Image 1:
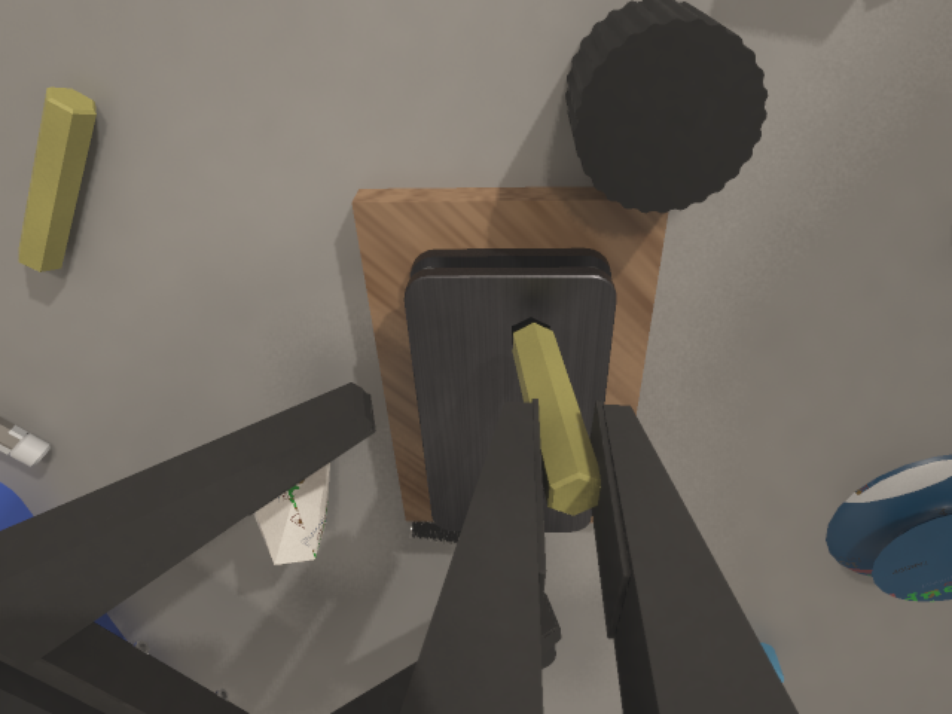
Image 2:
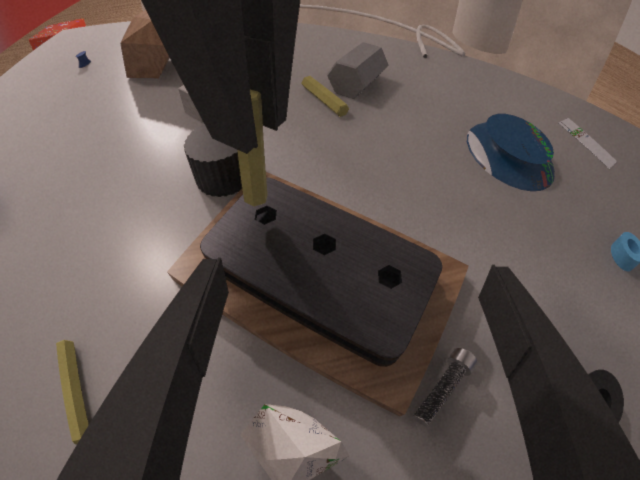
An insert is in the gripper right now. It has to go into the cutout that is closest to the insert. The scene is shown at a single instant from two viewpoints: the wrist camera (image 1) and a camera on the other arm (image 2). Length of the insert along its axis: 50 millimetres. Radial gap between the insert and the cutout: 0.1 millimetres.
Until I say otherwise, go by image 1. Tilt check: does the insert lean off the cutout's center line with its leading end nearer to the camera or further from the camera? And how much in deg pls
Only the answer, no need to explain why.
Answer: 1.9° further
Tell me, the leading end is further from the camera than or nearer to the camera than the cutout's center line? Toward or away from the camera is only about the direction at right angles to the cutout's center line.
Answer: nearer
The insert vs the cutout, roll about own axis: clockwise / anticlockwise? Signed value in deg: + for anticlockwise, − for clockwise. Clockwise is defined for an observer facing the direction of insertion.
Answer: -2.1
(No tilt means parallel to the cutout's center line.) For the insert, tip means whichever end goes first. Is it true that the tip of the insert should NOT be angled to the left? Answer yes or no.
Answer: yes
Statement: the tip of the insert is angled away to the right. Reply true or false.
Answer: false
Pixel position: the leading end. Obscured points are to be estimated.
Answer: (532, 340)
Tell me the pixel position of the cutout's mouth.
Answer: (530, 335)
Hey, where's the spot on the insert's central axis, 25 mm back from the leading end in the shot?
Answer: (550, 405)
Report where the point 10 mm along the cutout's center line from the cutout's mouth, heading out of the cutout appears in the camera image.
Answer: (531, 359)
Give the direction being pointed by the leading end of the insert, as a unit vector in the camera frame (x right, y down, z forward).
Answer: [-0.10, -0.57, 0.82]
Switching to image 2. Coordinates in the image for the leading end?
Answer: (256, 199)
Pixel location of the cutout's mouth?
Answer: (265, 214)
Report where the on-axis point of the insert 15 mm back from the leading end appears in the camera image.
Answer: (253, 172)
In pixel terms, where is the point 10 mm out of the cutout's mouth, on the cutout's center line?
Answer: (263, 200)
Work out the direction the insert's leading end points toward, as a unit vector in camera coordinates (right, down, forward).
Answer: [-0.04, 0.66, 0.75]
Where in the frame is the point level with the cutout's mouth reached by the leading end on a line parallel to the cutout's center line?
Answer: (258, 211)
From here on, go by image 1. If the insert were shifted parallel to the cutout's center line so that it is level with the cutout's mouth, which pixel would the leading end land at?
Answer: (531, 321)
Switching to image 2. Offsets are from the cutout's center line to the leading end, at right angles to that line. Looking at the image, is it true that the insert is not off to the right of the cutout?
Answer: Yes
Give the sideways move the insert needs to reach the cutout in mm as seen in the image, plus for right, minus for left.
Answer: +2.9 mm
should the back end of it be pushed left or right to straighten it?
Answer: left
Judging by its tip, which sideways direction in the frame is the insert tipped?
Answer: Left
